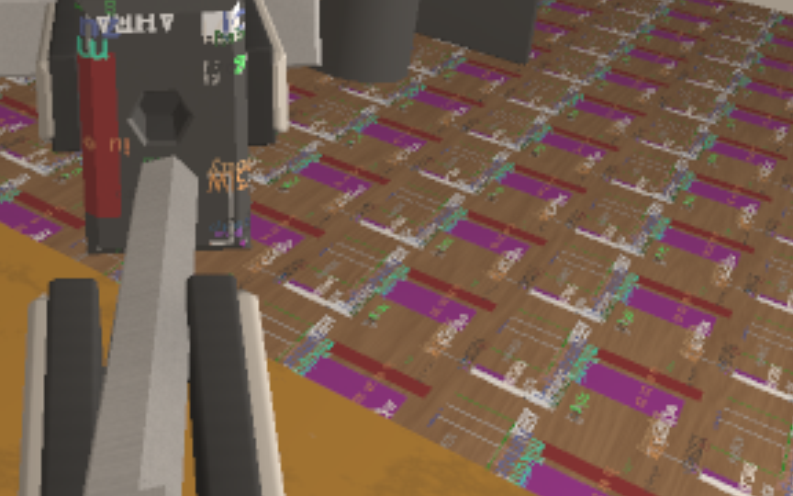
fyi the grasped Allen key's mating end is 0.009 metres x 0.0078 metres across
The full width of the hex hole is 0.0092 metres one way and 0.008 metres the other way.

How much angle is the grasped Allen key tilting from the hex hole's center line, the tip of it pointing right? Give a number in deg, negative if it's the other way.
5
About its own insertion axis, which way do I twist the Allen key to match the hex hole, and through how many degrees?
Clockwise, through 15 degrees.
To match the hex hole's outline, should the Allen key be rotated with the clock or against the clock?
with
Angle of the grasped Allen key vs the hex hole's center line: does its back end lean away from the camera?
No
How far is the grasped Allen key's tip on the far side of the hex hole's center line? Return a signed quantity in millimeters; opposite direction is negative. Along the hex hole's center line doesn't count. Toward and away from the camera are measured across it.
-2
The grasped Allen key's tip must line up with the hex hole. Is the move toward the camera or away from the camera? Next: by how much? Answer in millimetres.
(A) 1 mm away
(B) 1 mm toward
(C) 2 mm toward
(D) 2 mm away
D
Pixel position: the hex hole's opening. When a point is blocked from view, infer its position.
(160,118)
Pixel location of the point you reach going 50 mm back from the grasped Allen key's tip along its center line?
(140,416)
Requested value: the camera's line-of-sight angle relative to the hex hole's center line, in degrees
24 degrees
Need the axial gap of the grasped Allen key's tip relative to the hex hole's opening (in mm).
27 mm
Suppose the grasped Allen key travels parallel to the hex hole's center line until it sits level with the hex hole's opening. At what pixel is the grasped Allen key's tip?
(158,104)
